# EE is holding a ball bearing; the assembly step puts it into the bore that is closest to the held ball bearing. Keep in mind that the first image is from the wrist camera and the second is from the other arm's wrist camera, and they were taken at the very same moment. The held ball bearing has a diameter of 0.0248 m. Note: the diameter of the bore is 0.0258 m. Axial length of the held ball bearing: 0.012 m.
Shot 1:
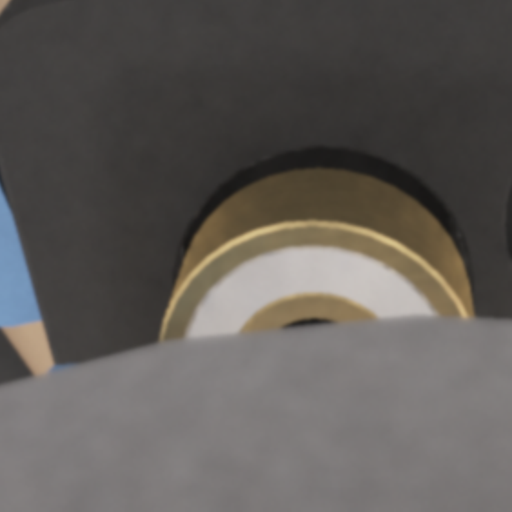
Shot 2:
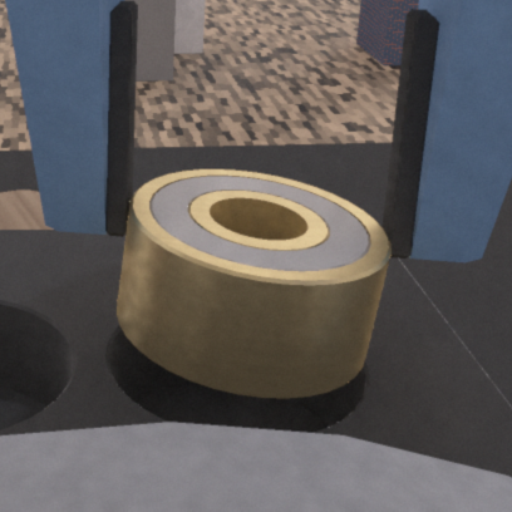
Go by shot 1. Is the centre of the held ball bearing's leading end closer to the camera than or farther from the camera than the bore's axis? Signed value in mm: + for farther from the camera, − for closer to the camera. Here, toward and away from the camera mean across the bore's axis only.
0
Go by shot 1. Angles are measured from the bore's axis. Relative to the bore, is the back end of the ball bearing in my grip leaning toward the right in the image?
No
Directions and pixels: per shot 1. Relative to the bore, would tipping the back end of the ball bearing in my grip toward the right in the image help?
Yes
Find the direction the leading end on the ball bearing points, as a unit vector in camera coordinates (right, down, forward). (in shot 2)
[-0.09, 0.93, 0.36]
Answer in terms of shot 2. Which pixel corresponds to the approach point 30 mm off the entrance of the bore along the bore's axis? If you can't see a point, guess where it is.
(253, 75)
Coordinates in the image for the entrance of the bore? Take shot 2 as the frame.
(234, 358)
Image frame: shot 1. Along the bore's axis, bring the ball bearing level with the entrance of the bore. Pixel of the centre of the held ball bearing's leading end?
(320, 284)
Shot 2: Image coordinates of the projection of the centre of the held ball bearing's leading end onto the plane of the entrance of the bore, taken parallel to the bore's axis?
(236, 360)
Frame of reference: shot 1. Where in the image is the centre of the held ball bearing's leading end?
(323, 307)
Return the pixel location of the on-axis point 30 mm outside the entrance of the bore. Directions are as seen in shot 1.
(348, 485)
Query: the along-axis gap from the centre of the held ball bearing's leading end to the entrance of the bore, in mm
4
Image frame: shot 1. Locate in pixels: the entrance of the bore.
(322, 288)
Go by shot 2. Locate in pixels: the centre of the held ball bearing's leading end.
(238, 323)
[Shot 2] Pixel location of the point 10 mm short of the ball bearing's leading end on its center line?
(255, 233)
